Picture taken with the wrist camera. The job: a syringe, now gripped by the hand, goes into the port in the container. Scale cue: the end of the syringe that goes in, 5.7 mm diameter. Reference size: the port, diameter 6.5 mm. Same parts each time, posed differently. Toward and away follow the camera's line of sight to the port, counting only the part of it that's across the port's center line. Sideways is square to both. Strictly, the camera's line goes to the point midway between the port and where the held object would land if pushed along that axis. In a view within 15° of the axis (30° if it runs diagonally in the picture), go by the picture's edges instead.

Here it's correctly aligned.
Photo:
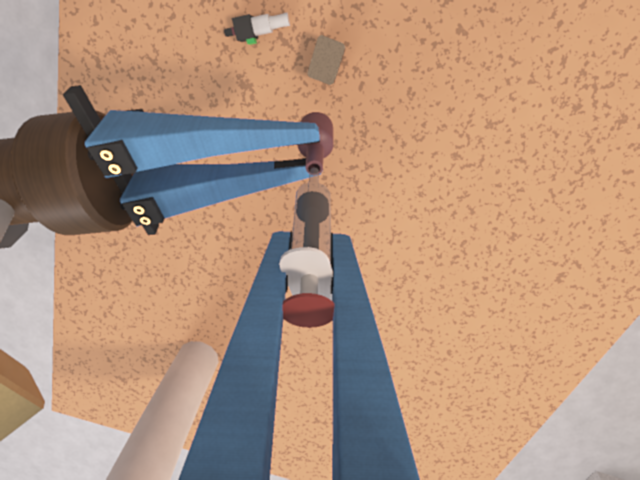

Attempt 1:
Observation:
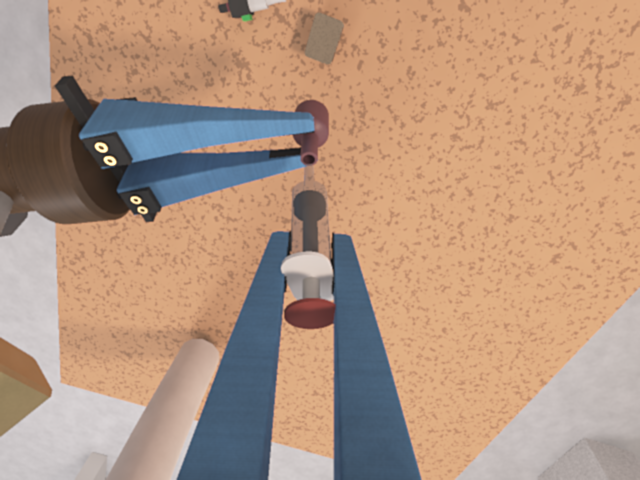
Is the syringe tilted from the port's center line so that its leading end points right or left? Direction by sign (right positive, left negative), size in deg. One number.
-3
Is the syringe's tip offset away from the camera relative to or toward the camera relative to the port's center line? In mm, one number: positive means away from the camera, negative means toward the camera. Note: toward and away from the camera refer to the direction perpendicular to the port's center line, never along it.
-0.1

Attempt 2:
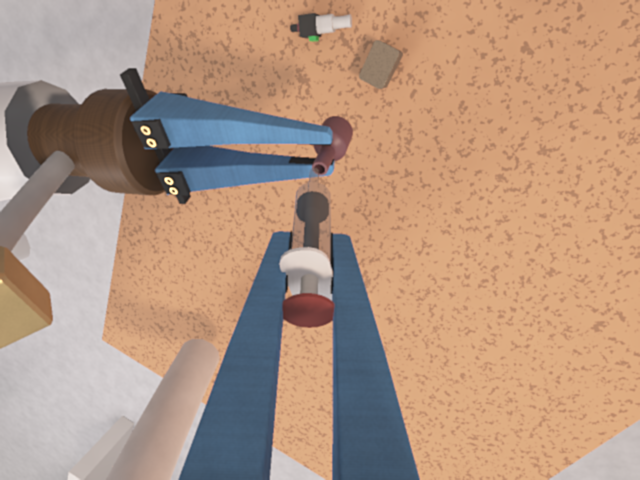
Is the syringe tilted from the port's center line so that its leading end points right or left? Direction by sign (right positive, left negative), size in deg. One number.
-13
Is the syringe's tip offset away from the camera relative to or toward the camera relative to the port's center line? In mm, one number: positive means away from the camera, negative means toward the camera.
-8.4

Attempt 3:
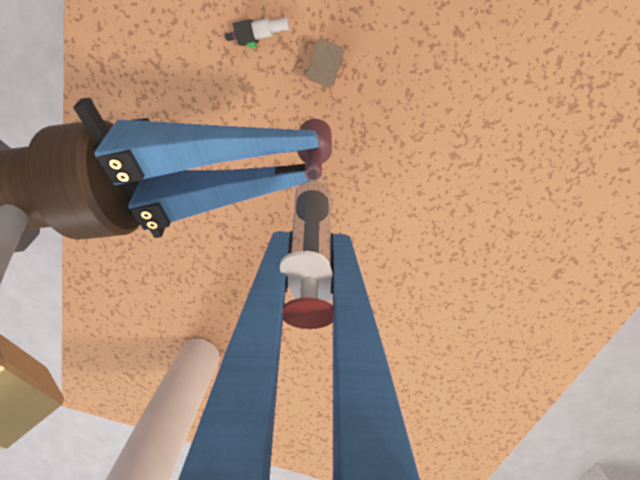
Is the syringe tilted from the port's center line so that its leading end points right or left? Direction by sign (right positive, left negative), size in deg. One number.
0
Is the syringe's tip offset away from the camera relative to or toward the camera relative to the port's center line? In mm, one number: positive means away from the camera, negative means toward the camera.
-9.5

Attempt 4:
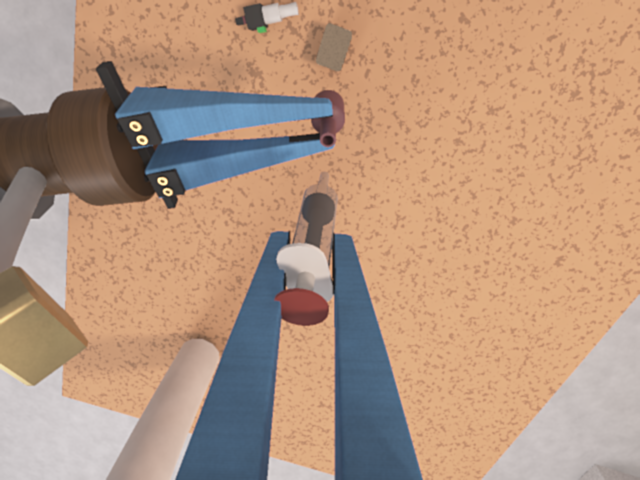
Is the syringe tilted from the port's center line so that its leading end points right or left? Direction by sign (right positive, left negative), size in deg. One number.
+5
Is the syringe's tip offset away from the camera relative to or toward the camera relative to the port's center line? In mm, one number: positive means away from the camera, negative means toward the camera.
+5.3

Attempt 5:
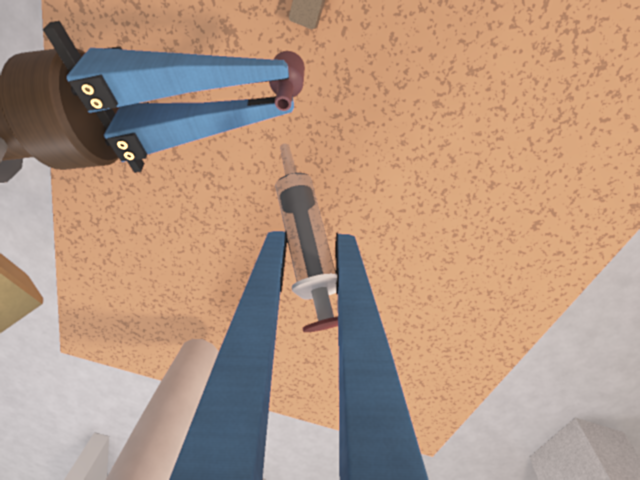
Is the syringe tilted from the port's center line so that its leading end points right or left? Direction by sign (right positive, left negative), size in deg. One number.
-18
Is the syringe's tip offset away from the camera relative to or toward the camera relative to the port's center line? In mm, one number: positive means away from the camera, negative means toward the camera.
-6.1

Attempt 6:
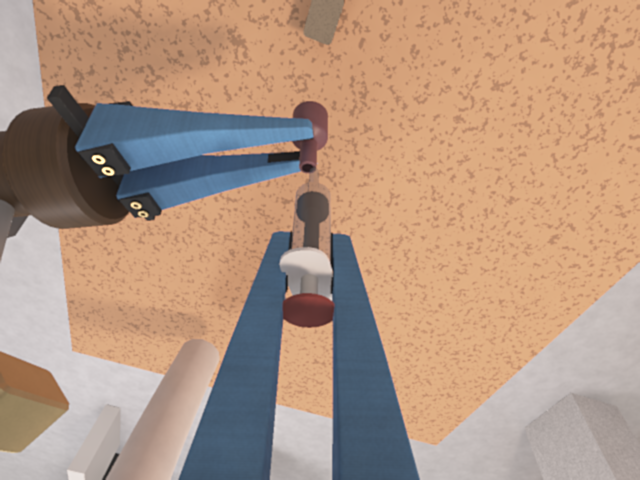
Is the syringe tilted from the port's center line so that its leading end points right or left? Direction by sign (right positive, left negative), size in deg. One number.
0
